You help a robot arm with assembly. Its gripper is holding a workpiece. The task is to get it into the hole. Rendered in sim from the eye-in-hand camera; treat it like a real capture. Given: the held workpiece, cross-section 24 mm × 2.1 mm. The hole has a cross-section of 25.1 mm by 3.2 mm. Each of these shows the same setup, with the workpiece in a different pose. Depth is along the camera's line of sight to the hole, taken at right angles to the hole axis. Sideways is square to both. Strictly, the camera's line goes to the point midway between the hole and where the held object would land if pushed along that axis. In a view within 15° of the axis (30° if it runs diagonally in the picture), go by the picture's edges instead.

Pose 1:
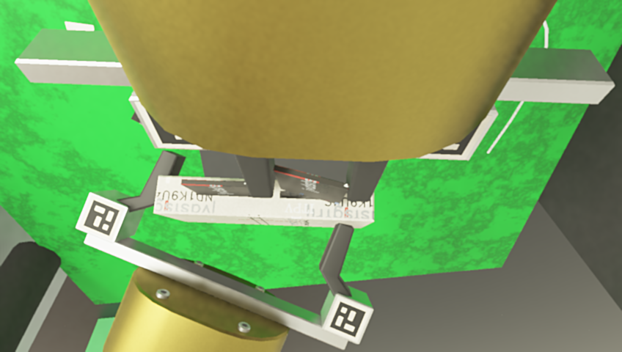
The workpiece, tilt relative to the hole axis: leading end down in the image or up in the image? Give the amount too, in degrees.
0.0°
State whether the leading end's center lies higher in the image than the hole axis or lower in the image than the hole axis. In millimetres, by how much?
0 mm
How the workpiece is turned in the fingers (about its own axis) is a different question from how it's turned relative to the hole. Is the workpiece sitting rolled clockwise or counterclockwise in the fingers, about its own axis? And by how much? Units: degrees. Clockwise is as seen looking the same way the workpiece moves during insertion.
12.9° clockwise
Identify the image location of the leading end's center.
(310, 194)
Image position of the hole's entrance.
(310, 195)
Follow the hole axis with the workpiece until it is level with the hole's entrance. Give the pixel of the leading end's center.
(310, 195)

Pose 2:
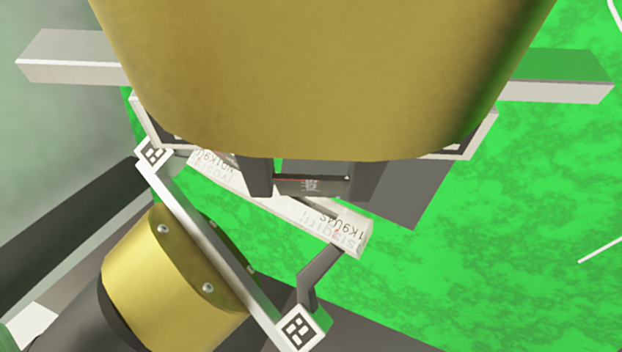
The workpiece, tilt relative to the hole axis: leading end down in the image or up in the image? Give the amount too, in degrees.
4.3° up
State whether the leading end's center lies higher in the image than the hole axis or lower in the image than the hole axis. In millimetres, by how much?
2 mm higher
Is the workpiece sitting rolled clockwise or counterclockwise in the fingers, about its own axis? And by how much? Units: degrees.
0.0°
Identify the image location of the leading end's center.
(310, 194)
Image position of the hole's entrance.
(311, 204)
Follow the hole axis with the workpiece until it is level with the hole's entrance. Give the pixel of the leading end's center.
(313, 200)

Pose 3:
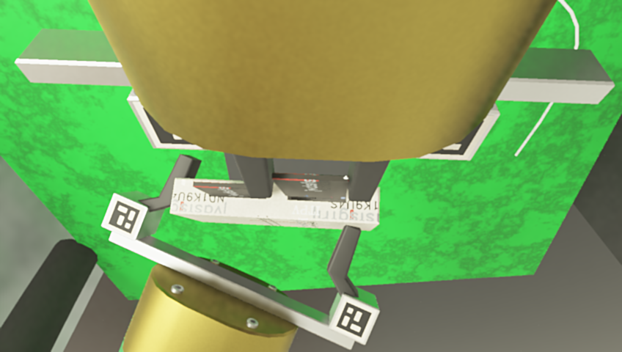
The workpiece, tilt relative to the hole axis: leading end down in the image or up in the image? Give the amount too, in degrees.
0.1° up
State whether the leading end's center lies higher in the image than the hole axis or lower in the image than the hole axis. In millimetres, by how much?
0 mm
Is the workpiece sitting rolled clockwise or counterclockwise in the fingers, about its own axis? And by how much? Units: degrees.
1.2° clockwise
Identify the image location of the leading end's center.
(315, 194)
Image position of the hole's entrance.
(316, 197)
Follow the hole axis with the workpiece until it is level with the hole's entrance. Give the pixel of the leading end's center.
(316, 198)

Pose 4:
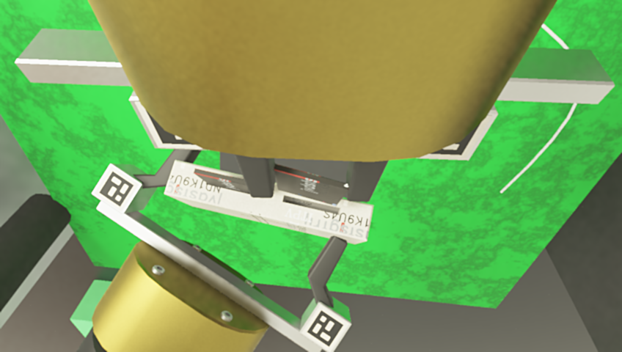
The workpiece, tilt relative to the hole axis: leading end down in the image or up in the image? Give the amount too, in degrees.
0.7° down
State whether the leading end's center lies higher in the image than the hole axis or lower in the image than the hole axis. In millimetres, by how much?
2 mm higher
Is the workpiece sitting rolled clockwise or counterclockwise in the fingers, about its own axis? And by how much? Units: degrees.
13.3° clockwise
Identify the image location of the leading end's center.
(307, 195)
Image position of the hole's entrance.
(311, 205)
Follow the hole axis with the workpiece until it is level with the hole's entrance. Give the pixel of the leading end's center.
(307, 200)

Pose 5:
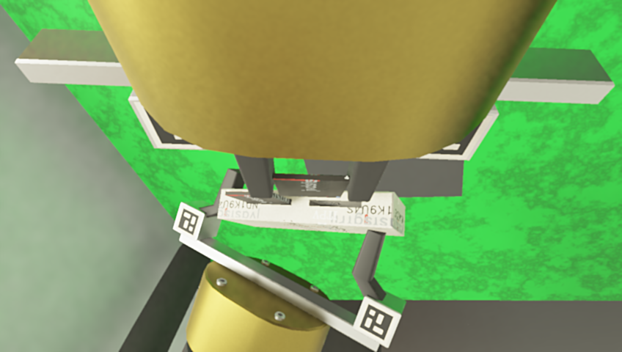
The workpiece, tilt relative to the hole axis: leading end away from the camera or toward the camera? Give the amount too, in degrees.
20.4° away
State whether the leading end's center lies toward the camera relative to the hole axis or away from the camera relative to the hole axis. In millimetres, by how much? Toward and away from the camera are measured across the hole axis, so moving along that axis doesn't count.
3 mm away
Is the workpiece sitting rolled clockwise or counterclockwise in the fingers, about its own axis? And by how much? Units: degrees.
0.0°
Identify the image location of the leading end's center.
(310, 194)
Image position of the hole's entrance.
(334, 203)
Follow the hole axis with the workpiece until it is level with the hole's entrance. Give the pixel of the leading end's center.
(327, 203)

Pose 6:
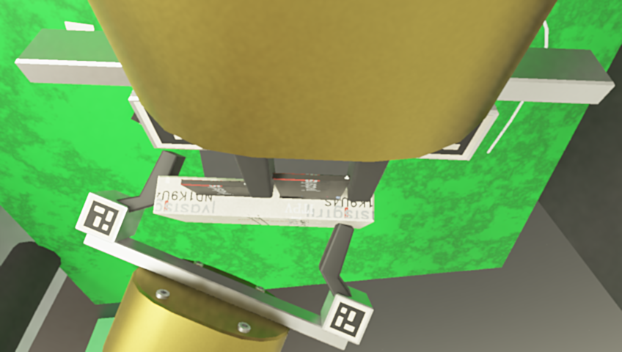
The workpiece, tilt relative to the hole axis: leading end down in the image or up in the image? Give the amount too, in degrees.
0.0°
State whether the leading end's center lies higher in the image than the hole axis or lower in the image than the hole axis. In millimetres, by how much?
0 mm
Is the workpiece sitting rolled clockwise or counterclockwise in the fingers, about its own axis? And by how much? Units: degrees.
0.0°
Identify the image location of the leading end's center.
(310, 194)
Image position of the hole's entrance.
(310, 195)
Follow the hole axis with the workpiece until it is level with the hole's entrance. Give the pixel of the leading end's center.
(310, 195)

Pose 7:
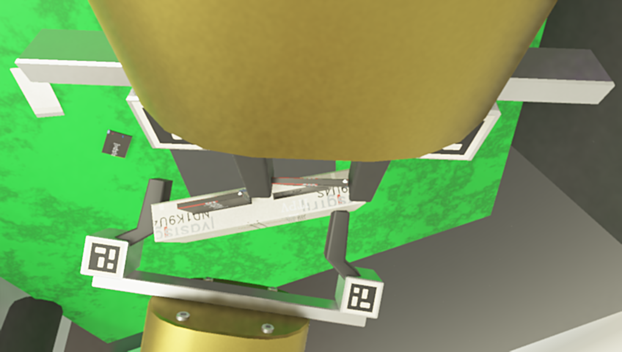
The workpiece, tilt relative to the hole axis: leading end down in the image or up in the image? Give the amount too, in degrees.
8.3° up
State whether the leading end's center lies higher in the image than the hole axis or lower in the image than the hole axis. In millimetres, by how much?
2 mm higher
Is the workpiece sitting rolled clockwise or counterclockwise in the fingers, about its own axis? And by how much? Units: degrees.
0.5° counterclockwise
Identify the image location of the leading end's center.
(318, 184)
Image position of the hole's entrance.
(302, 191)
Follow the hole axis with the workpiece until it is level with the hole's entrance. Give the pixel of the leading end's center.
(317, 187)

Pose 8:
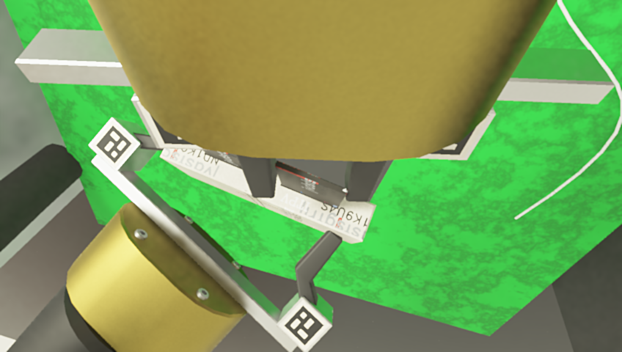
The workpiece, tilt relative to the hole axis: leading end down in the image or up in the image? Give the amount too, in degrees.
0.2° up
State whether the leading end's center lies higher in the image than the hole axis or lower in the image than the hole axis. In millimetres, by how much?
0 mm
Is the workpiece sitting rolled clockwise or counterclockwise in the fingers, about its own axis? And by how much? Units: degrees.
20.4° clockwise
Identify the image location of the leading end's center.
(310, 194)
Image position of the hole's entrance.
(310, 193)
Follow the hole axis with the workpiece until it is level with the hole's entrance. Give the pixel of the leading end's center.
(310, 194)
